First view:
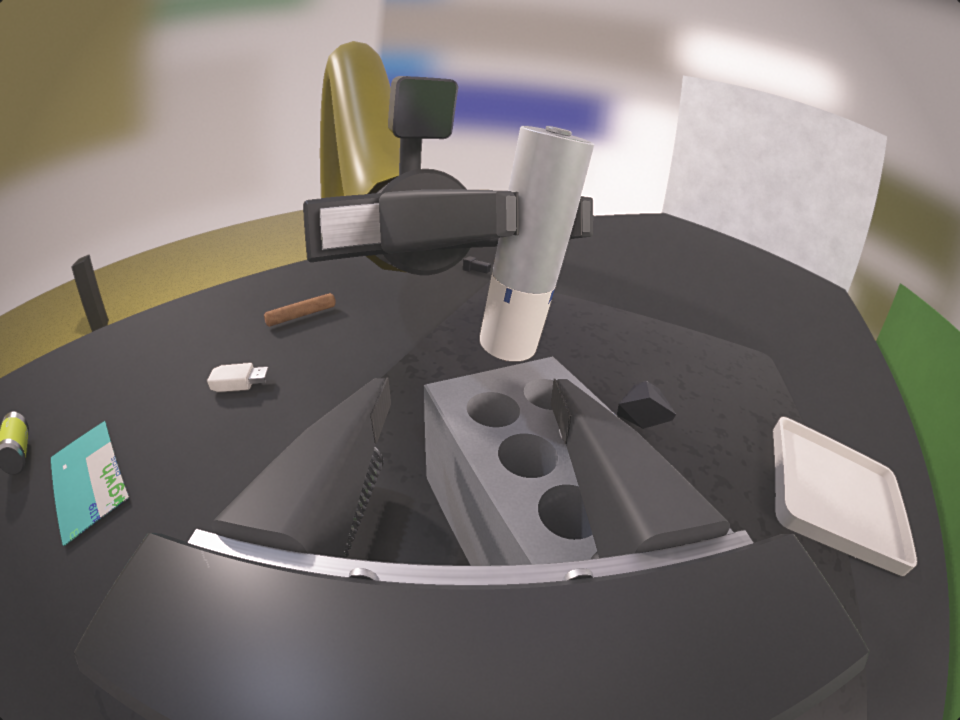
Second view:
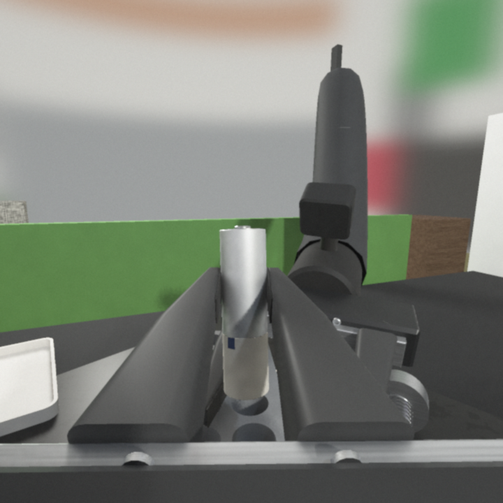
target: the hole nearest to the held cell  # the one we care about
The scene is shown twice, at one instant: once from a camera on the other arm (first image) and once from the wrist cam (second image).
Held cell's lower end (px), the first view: (507, 343)
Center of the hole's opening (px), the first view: (493, 408)
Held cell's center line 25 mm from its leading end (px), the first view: (525, 273)
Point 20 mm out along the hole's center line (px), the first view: (499, 361)
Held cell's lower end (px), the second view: (246, 389)
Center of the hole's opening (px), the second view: (254, 439)
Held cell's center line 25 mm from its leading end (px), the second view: (245, 328)
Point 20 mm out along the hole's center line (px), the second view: (254, 397)
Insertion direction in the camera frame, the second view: [-0.01, 0.98, 0.18]
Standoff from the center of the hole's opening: 25.0 mm
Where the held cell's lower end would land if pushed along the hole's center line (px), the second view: (246, 442)
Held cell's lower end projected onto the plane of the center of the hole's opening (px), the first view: (499, 403)
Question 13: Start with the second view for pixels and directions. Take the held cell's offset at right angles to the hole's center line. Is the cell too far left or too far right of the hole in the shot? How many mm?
Left, 3.3 mm
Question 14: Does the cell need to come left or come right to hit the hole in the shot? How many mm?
Right, 3.3 mm
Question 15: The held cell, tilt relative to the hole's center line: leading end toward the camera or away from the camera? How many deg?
Toward, 8.2°
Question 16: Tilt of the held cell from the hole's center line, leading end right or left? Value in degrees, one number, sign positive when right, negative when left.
+1.7
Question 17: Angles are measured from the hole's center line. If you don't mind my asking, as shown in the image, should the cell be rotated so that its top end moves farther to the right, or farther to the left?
Its top end should move 1.7° farther to the right.
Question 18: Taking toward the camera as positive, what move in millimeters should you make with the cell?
-2.0 mm
